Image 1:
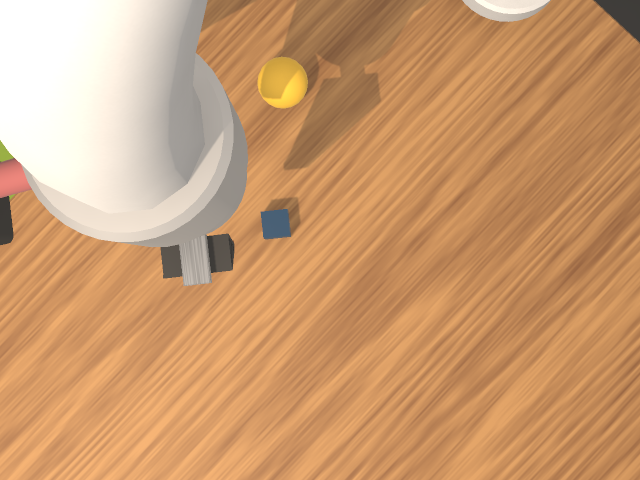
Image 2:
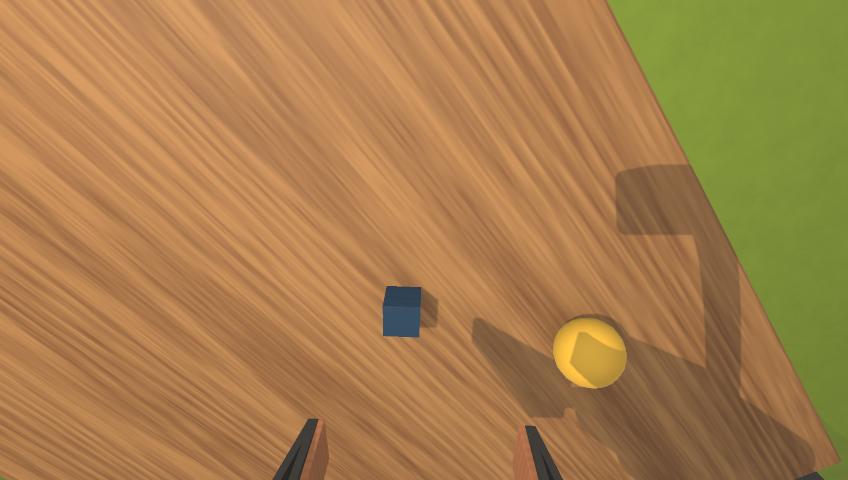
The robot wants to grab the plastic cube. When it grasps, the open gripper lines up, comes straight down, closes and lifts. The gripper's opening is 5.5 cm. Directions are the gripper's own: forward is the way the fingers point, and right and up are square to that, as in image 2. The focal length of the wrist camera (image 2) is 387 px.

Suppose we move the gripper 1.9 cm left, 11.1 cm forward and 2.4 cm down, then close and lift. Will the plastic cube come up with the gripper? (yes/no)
yes

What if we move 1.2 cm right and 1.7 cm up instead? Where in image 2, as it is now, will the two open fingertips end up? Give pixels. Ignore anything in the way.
[364, 398] and [564, 404]

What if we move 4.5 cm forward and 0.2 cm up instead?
[354, 333] and [493, 338]

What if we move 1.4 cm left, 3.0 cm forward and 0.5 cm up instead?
[307, 353] and [460, 357]
